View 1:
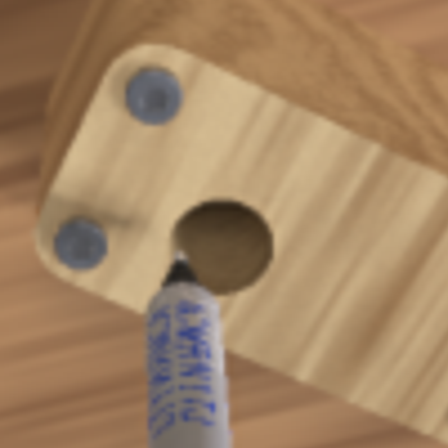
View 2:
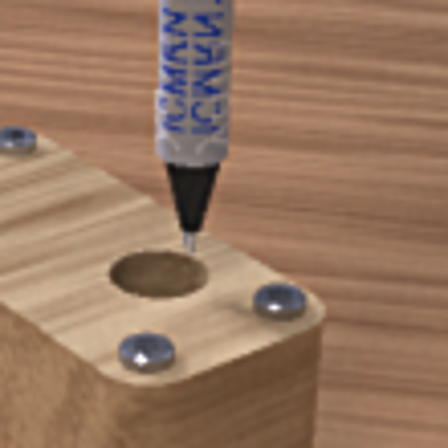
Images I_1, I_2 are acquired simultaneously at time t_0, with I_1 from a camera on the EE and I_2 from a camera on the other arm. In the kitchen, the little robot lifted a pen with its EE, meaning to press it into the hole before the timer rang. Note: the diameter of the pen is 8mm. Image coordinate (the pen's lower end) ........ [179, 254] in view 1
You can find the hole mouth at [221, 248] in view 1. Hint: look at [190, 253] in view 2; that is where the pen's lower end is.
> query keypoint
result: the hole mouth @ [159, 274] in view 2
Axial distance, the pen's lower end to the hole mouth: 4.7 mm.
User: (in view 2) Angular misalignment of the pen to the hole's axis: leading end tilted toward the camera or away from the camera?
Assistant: toward
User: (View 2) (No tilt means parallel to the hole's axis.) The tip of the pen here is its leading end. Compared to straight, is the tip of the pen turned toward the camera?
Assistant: Yes
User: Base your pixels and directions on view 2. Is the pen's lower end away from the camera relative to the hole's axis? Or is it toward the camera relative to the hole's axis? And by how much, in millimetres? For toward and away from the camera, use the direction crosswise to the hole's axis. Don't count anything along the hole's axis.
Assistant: 3.7 mm toward
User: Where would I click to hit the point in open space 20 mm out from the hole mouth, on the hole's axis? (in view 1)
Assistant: [225, 341]
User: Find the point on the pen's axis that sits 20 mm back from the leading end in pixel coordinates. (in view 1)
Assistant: [184, 357]
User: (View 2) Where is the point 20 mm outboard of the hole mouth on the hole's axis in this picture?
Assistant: [162, 115]
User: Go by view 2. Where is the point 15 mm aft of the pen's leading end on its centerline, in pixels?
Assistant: [193, 129]
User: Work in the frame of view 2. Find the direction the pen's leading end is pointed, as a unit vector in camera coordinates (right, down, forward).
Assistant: [-0.03, 0.83, 0.55]
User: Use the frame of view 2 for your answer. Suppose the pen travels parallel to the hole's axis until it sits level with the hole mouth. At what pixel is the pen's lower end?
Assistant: [189, 289]
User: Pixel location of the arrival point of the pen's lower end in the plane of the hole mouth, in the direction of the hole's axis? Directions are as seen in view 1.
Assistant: [178, 233]
